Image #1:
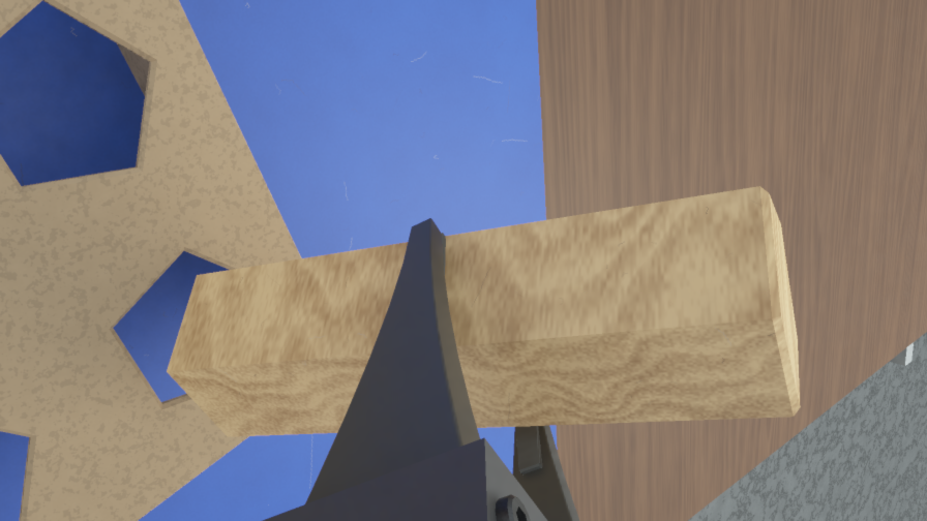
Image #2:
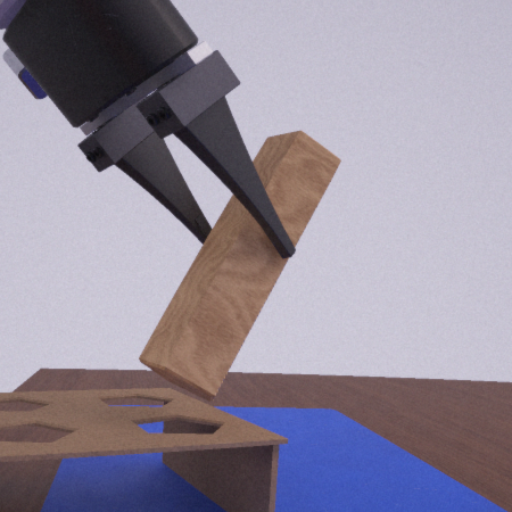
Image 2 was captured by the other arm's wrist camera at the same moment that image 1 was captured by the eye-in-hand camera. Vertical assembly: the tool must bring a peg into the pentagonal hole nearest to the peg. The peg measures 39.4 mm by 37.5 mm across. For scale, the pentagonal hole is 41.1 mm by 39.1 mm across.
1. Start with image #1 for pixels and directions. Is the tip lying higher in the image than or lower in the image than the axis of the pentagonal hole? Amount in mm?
0 mm
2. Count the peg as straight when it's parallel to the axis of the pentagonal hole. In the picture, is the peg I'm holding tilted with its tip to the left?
Yes
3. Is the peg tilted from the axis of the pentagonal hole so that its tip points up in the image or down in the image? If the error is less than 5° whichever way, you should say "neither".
down
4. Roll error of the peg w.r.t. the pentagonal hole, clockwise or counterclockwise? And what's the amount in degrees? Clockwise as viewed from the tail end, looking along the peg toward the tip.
10.0° counterclockwise
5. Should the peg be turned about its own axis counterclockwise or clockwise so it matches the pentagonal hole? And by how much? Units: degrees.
10.0° clockwise
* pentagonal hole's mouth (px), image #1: (199, 329)
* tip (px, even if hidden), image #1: (226, 350)
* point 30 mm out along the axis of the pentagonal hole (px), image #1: (249, 362)
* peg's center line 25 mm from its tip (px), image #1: (309, 342)
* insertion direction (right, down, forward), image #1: [-0.64, -0.19, 0.74]
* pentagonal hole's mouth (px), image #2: (178, 424)
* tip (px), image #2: (178, 382)
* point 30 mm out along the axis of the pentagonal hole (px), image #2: (180, 356)
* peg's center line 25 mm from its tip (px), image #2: (205, 333)
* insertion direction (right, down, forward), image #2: [-0.04, 0.98, 0.18]
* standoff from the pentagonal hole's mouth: 19 mm
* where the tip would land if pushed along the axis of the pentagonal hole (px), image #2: (177, 424)
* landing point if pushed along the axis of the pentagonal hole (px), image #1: (197, 331)
